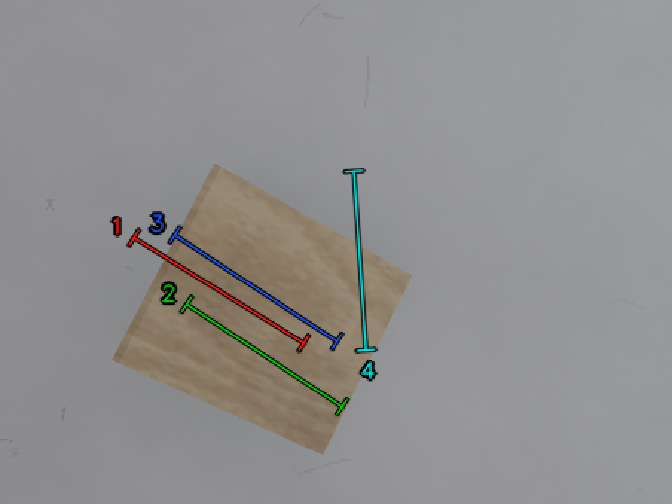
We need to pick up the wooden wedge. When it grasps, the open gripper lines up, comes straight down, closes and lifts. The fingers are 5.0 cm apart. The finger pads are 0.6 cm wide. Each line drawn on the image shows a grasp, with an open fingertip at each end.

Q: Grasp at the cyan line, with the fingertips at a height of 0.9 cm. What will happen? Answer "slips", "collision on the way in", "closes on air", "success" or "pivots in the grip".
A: slips
